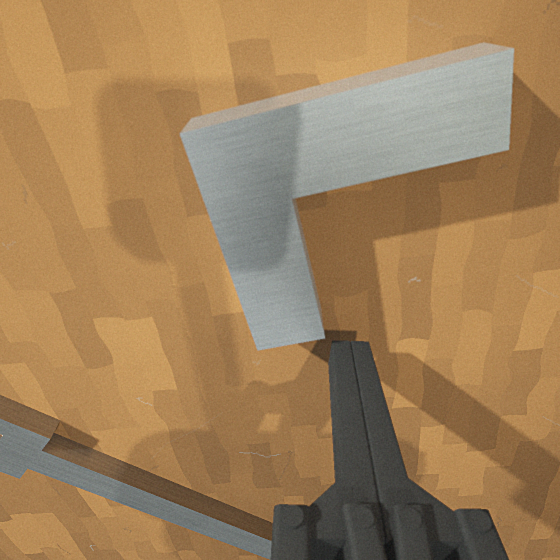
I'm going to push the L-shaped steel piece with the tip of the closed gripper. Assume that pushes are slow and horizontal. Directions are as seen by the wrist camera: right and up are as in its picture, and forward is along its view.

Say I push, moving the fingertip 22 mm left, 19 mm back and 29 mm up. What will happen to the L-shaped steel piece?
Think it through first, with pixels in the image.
The push goes from (348, 353) to (281, 262).
In the image, it goes mostly up.
The center of mass is at (312, 191). Projected to the push's height, it's at (312, 196).
The push's line passes left of the center of mass.
Pushing up, left of the center of mass, turns it clockwise.
Answer: It slides, and turns clockwise by about 20° (seen from above).

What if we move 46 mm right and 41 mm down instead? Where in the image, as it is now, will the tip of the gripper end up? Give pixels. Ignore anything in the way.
(486, 477)

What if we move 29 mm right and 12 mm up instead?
(435, 316)
